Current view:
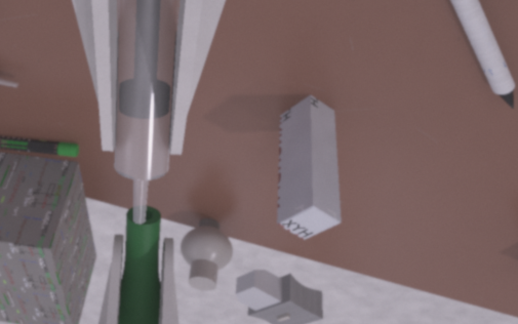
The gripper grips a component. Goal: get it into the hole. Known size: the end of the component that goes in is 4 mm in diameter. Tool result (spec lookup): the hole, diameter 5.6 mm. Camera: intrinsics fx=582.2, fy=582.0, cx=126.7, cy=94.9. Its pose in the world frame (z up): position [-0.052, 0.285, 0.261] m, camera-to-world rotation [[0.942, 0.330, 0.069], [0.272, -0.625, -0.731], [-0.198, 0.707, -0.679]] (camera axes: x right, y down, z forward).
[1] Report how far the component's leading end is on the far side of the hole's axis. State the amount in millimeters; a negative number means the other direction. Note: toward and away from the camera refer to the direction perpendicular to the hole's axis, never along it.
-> -9.0

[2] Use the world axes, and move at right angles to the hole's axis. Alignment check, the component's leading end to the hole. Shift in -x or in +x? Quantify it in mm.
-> +x, 1.0 mm

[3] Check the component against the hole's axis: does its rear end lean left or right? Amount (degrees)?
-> 0°

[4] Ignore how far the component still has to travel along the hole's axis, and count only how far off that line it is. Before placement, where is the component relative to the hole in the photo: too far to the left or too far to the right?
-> It's too far to the left.

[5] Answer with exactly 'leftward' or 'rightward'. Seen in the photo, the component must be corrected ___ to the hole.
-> rightward

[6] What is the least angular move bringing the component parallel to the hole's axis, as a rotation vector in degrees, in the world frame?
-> [0, 0, 0]

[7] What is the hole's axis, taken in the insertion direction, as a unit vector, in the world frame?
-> [0.30, -0.86, 0.42]

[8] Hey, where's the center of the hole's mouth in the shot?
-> (143,214)

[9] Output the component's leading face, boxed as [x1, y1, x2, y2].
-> [133, 217, 145, 223]

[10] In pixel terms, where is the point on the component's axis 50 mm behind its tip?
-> (146,42)

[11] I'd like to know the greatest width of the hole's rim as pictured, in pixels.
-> 19 px

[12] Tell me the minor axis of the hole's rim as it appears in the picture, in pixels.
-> 11 px

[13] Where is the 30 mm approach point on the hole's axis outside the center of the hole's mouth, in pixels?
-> (148,119)

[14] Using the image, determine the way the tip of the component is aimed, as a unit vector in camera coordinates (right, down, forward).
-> [-0.03, 0.93, 0.36]

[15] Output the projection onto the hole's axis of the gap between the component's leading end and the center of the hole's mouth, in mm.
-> 3.9 mm

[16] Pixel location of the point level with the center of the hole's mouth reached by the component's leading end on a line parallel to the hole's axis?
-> (138,232)

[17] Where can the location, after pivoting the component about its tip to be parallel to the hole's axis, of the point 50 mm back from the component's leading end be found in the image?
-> (146,42)
